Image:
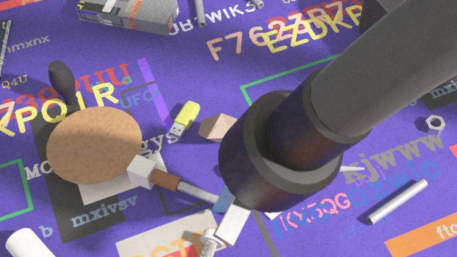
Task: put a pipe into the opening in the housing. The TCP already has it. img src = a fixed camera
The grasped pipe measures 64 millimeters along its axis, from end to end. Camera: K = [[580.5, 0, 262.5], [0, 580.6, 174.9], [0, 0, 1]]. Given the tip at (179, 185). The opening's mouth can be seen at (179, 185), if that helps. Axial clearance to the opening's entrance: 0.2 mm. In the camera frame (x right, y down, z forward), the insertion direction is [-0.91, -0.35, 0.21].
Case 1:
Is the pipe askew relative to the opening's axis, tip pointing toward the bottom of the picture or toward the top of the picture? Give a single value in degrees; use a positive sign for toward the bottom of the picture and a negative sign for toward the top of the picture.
0

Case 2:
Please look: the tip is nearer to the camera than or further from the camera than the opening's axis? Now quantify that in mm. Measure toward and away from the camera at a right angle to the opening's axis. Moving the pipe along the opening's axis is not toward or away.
Hard to tell from this view: probably between 2 mm nearer and 9 mm further. I'd look again from closer, or from another side.

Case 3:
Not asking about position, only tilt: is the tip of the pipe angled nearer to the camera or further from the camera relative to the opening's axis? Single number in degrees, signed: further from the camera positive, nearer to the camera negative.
0
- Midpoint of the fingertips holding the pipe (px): (217, 202)
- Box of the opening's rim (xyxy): [176, 180, 181, 190]
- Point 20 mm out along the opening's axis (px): (199, 193)
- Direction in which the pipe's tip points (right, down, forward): [-0.91, -0.35, 0.21]
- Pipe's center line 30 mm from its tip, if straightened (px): (210, 197)
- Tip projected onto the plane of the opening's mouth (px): (179, 185)
